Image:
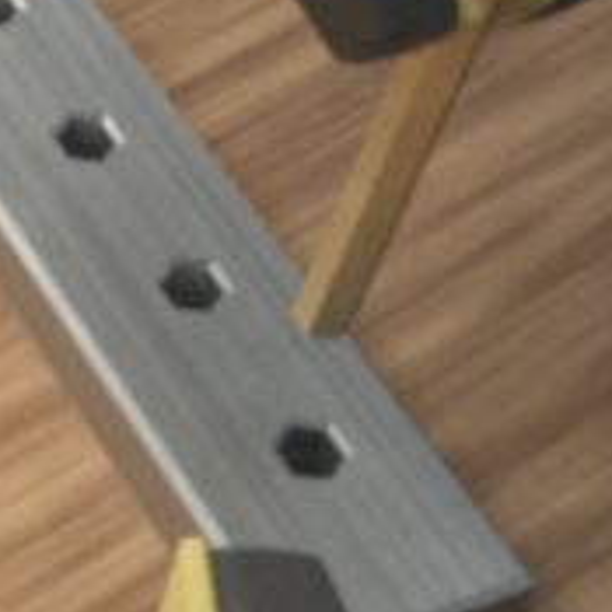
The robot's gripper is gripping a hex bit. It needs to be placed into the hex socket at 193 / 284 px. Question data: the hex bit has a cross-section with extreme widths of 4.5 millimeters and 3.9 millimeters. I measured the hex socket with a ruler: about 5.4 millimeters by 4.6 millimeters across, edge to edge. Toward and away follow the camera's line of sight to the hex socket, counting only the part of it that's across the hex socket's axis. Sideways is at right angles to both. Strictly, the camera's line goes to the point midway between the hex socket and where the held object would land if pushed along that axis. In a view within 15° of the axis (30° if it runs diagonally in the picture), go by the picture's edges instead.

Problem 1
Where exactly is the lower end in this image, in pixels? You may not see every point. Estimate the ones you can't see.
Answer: (321, 319)

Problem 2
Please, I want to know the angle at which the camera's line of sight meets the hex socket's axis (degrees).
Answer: 41

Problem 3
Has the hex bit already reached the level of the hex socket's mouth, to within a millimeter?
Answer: no

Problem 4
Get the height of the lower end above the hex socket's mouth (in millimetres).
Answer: 9

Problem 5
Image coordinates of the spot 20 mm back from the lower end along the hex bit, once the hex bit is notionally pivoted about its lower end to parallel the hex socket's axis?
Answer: (388, 139)

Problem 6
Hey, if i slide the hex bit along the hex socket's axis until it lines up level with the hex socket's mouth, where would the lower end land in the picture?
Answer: (295, 391)

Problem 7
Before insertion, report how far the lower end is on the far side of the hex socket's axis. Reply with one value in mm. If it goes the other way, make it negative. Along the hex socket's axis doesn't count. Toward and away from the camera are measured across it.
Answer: -7

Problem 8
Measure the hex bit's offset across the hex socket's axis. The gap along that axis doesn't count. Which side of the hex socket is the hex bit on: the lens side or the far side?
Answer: the lens side

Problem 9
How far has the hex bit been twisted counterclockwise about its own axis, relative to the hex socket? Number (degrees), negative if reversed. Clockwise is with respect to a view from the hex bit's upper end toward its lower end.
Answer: -4

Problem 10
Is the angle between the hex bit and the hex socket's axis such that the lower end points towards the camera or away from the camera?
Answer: away

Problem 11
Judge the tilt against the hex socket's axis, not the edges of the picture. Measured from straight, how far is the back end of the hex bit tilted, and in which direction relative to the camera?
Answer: 3°, toward the camera

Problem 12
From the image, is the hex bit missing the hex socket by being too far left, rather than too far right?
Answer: No

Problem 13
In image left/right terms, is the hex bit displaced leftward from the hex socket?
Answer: No

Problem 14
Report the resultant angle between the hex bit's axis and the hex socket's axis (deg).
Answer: 4
